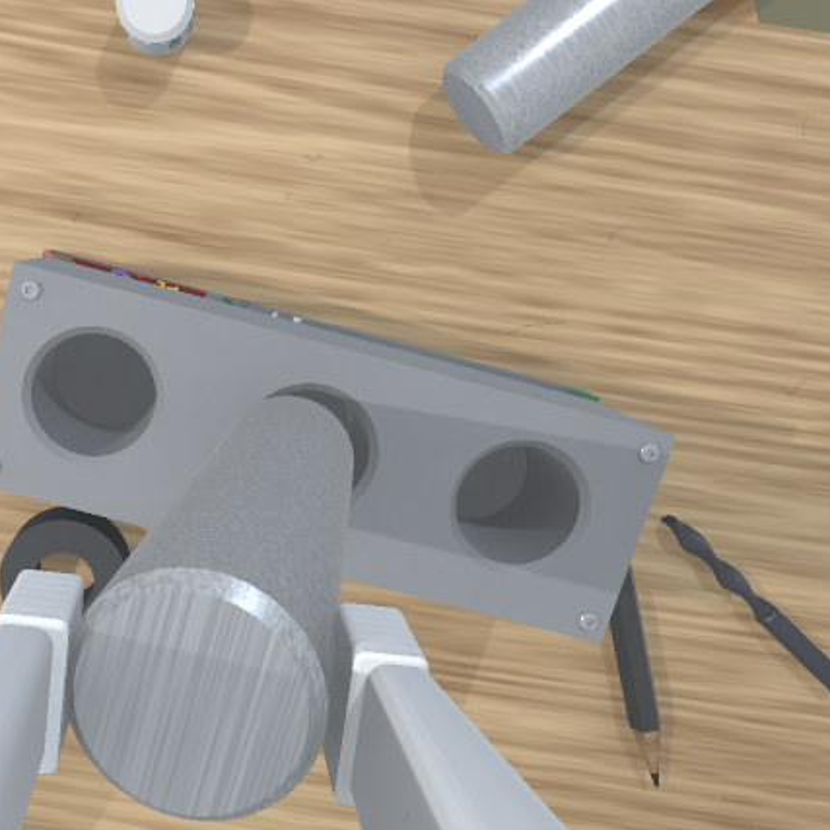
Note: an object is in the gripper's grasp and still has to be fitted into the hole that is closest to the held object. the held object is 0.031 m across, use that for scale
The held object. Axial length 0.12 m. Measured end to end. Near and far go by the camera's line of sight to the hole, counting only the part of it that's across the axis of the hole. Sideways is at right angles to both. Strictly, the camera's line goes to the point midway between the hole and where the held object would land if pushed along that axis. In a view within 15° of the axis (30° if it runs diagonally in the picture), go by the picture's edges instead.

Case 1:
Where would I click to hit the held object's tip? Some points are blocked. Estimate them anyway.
(289, 457)

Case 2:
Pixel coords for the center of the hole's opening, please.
(307, 453)

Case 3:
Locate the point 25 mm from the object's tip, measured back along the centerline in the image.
(278, 484)

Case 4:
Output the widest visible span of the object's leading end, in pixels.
112

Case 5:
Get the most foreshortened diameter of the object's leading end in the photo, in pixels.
107

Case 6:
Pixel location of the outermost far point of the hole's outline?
(331, 508)

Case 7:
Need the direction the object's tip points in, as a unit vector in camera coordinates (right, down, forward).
[0.20, -0.15, 0.97]

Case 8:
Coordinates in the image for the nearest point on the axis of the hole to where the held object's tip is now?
(311, 459)

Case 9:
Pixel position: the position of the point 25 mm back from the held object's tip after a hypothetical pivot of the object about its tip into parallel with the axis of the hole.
(300, 486)

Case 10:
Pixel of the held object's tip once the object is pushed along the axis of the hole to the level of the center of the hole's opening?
(286, 450)

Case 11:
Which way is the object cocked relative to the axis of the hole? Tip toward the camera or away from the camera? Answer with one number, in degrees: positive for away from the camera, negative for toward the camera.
5

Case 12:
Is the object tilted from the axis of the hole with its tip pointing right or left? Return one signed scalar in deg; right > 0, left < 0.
10

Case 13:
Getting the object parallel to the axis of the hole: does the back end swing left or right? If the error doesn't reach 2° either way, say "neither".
right
